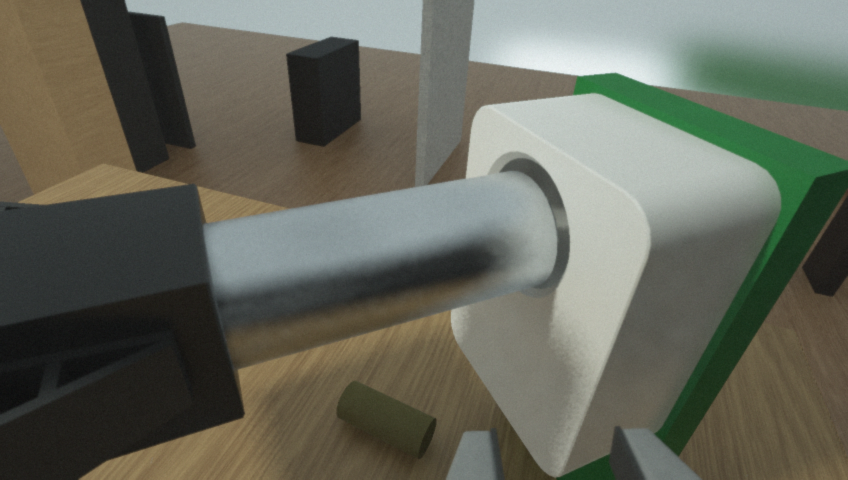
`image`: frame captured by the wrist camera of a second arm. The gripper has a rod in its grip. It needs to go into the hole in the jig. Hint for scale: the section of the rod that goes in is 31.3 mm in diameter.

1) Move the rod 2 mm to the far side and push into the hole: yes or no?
Yes. It's already straight, so go ahead.
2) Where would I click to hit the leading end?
[524, 228]
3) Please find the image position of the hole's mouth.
[520, 225]
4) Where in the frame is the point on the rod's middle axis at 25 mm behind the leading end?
[440, 247]
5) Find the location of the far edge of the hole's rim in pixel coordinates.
[488, 233]
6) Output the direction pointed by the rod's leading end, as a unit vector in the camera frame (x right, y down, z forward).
[0.91, -0.20, 0.35]
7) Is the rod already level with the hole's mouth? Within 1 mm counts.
yes
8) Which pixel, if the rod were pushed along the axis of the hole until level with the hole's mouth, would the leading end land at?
[525, 228]
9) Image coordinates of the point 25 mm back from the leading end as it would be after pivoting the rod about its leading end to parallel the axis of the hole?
[440, 247]
